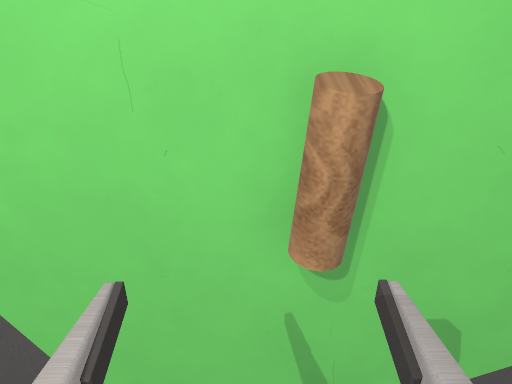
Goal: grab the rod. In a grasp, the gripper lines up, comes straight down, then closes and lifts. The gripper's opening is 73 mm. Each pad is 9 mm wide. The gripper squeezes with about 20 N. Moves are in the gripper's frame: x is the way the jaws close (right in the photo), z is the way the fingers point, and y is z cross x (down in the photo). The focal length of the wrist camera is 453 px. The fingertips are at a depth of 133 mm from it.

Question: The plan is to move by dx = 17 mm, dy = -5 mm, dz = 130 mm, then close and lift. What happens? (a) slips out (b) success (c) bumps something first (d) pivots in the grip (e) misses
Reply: c

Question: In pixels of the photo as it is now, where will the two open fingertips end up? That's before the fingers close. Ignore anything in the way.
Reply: (214, 110) and (351, 109)

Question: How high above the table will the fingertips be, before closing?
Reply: 10 mm
